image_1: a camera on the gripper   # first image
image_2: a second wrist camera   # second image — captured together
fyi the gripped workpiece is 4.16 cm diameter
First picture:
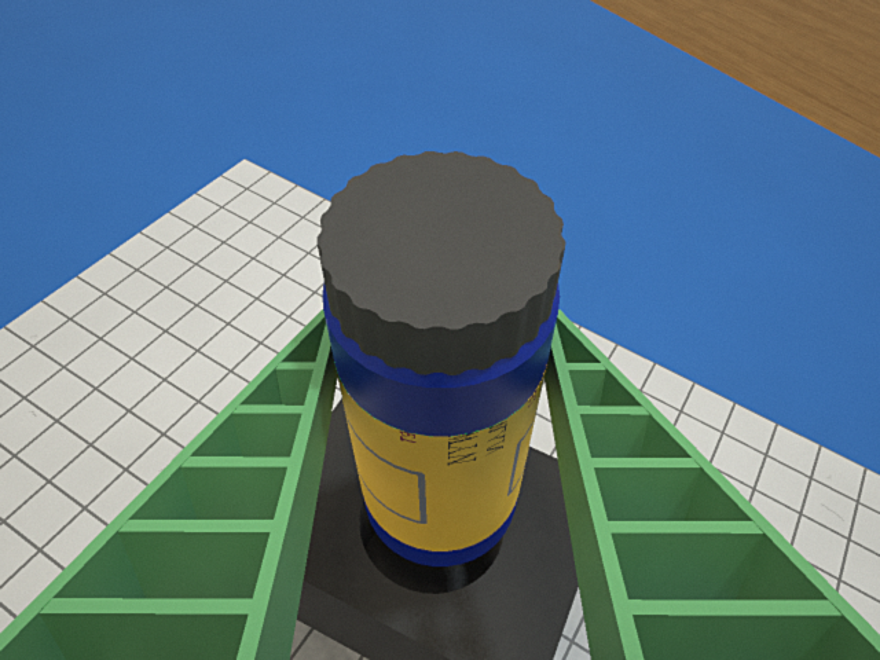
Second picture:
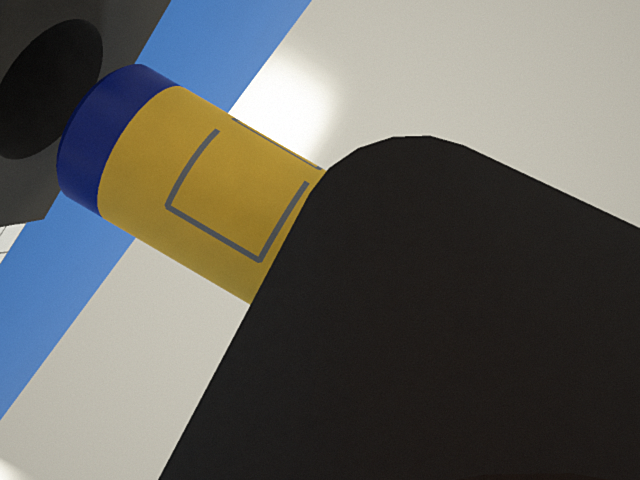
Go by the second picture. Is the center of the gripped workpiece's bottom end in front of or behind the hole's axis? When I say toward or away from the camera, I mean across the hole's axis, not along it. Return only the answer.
Behind
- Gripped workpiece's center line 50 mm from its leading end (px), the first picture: [440, 399]

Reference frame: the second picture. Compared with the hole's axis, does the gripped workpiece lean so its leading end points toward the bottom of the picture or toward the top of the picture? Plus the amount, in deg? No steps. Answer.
Down, 2 degrees

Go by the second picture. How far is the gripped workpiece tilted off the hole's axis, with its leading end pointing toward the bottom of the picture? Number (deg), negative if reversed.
+2
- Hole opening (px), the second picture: [51, 92]
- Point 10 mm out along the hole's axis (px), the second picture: [84, 113]
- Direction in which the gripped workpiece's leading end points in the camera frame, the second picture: [-0.86, -0.51, 0.01]
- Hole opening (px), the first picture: [432, 520]

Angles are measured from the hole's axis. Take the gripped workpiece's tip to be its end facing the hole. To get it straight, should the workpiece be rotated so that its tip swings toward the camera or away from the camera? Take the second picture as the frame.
Toward the camera

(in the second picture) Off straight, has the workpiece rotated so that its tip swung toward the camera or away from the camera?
Away from the camera
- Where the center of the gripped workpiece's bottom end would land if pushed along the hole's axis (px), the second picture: [51, 95]
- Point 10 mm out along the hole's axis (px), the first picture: [434, 505]
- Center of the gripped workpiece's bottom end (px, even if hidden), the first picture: [440, 493]
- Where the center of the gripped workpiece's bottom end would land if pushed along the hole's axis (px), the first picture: [435, 520]
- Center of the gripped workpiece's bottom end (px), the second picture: [106, 130]
